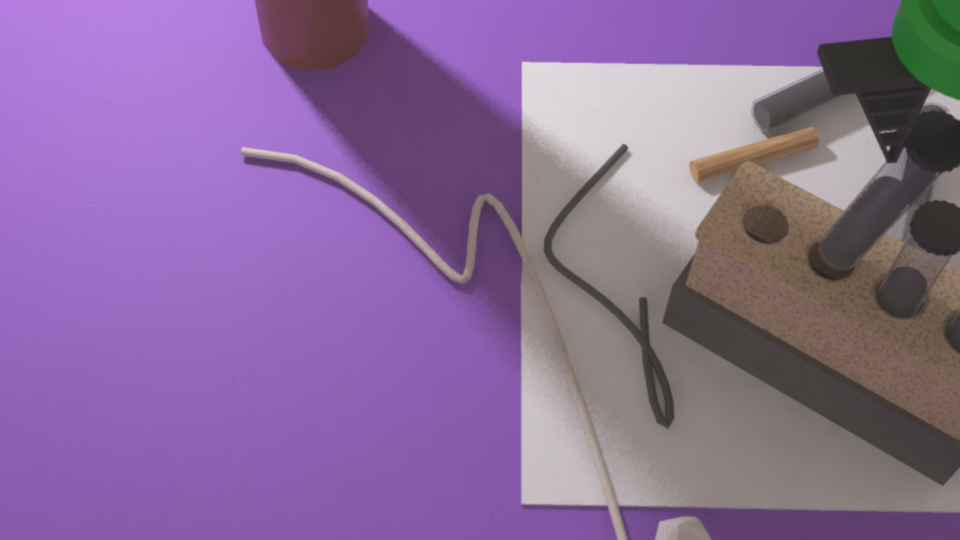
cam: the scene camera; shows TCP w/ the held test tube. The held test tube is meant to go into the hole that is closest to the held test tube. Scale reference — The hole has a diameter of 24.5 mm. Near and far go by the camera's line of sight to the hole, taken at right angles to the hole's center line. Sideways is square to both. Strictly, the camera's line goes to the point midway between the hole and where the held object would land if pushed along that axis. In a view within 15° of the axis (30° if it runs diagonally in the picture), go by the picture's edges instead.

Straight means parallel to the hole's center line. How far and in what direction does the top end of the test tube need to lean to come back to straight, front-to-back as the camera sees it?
4° away from the camera
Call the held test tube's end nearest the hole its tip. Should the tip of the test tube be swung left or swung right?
It should be swung right.
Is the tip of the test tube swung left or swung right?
It's swung left.
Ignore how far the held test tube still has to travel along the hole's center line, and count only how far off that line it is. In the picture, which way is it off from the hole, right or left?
right
